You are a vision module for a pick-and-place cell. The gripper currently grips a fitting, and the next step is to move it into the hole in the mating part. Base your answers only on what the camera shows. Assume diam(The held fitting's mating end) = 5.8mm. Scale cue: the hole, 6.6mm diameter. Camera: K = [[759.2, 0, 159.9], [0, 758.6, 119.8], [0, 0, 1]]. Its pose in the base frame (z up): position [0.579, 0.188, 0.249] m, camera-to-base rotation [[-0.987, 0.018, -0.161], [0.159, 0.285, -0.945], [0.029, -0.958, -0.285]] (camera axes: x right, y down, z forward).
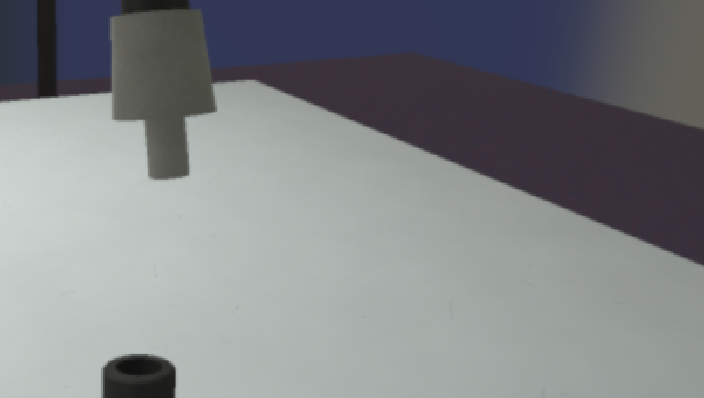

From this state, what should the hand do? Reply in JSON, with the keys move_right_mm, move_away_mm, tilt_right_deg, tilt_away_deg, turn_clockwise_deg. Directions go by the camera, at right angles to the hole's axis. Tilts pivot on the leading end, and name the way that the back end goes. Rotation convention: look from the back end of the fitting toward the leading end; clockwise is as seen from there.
{"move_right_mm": -4.1, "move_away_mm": -2.4, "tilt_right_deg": 5, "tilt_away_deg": 1, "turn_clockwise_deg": 0}

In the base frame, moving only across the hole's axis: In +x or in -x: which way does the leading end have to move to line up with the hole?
+x

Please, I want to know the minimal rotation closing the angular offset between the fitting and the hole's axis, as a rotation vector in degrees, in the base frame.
[0, -5, -1]

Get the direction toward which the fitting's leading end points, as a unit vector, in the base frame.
[-0.08, 0.23, -0.97]
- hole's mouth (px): x=139, y=366
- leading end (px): x=169, y=176
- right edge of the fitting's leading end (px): x=189, y=174
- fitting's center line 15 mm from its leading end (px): x=160, y=70
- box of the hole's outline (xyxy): [115, 358, 162, 375]
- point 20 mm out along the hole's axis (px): x=139, y=224
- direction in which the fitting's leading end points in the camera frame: [0.08, 0.99, 0.08]
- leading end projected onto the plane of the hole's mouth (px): x=168, y=360
